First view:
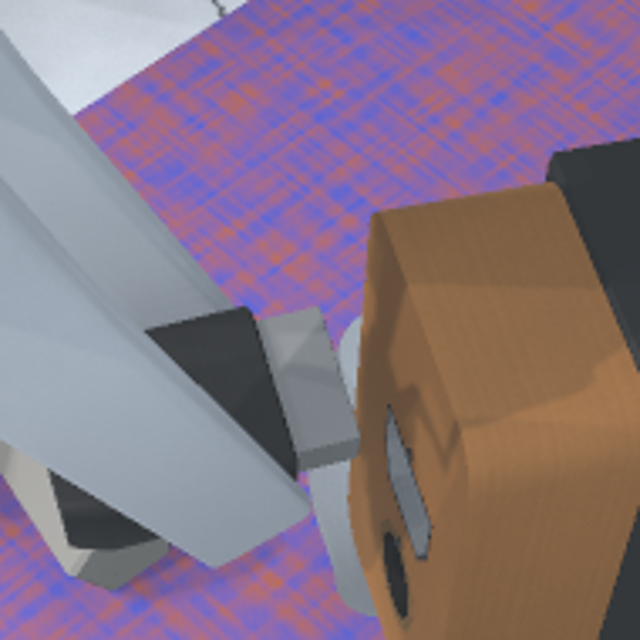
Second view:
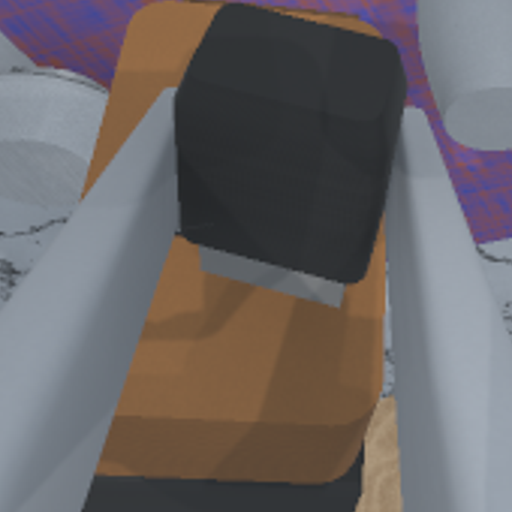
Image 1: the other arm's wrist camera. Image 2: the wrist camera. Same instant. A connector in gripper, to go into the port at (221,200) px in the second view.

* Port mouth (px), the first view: x=406, y=491
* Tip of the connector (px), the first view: x=338, y=389
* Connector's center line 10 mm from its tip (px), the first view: x=272, y=405
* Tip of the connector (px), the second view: x=281, y=255
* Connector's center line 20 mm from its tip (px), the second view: x=287, y=176
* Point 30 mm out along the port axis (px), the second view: x=226, y=90
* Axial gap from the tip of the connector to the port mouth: 8.5 mm
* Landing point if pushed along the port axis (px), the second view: x=277, y=281
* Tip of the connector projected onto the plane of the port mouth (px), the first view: x=394, y=379
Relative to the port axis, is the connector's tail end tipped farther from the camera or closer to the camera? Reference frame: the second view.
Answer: Farther
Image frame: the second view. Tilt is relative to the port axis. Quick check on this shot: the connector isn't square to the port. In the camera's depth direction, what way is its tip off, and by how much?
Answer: Toward the camera, 3°
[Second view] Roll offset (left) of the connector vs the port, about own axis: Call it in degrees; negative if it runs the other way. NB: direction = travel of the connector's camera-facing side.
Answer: 13
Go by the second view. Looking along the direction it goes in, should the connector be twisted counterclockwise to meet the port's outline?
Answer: Yes.
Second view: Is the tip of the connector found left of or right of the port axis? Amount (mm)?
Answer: 10.1 mm right
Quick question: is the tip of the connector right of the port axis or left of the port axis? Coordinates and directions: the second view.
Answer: Right
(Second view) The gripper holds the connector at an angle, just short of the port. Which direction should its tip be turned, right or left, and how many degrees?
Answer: Left, 2 degrees
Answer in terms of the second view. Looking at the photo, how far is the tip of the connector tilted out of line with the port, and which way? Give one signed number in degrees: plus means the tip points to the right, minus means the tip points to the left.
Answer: 2°
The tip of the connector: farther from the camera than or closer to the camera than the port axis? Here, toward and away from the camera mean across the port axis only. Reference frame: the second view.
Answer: Closer
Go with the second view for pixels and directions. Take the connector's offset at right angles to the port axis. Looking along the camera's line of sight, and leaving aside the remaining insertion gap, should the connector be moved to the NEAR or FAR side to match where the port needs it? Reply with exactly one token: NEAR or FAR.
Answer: FAR
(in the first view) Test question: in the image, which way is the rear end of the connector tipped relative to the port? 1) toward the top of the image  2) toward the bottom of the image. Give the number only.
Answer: 2
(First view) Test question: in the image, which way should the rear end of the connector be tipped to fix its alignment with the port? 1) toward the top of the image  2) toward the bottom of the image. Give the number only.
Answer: 1
